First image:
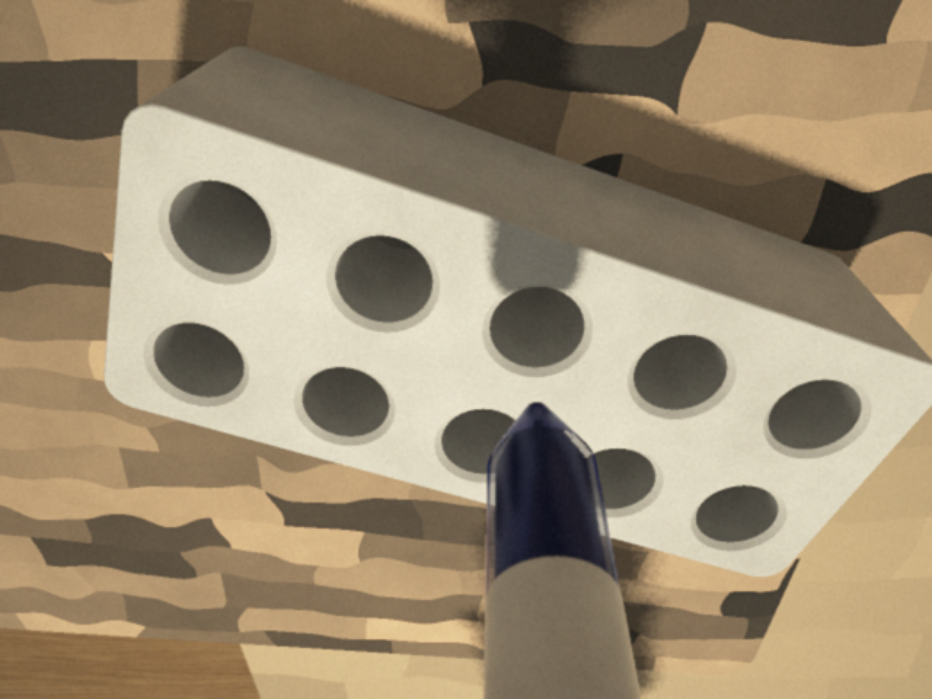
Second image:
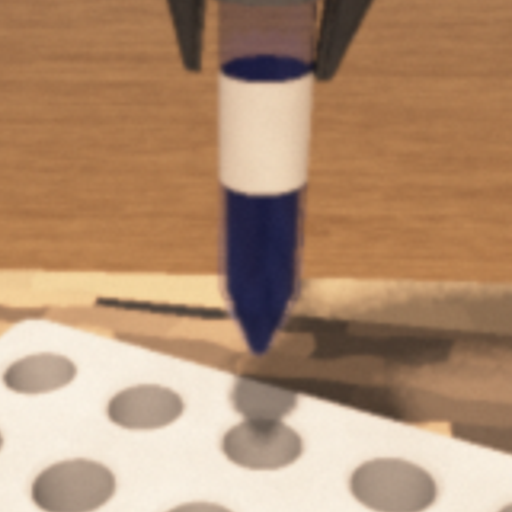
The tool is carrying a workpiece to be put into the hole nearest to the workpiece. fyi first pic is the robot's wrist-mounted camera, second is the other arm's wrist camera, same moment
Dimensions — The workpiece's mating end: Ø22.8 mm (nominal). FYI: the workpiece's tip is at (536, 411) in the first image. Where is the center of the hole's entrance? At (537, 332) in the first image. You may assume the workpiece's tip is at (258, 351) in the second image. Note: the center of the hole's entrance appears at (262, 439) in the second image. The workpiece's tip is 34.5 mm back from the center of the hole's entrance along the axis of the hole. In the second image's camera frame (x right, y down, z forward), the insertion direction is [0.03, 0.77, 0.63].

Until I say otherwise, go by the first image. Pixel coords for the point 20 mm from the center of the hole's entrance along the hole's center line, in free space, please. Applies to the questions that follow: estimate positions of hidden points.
(541, 374)

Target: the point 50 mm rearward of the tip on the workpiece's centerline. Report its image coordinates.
(551, 583)

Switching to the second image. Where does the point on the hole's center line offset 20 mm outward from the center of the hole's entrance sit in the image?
(263, 389)

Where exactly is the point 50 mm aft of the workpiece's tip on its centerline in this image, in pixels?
(262, 192)

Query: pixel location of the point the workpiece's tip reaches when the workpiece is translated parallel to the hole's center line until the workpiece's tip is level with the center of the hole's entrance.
(256, 439)

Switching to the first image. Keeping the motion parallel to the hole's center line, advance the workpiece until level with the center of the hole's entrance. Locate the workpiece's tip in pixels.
(530, 333)

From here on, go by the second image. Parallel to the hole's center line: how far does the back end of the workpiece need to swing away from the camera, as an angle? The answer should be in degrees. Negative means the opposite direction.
-2

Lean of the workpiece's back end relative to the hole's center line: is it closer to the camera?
no
